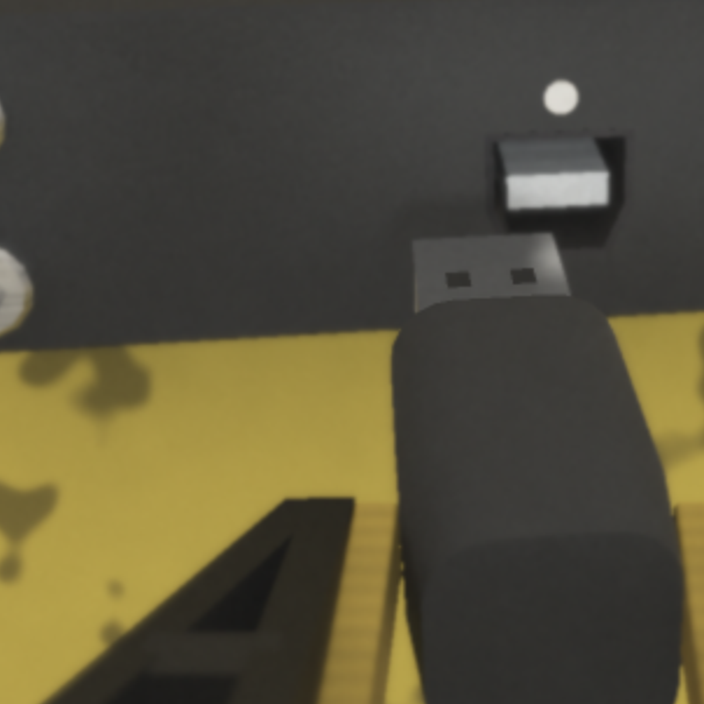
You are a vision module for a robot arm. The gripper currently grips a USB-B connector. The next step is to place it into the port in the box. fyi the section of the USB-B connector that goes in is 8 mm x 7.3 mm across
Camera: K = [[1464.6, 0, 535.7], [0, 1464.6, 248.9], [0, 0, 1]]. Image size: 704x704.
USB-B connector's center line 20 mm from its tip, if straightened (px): (521, 486)
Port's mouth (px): (559, 195)
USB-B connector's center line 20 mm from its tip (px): (521, 484)
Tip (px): (482, 291)
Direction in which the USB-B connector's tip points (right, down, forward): [-0.12, -0.42, 0.90]
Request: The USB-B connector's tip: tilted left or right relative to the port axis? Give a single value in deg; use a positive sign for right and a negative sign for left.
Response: 0
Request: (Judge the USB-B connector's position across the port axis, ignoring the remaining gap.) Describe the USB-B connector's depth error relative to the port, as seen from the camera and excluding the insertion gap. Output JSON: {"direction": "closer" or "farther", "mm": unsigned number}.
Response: {"direction": "farther", "mm": 1}
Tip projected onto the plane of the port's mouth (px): (471, 234)
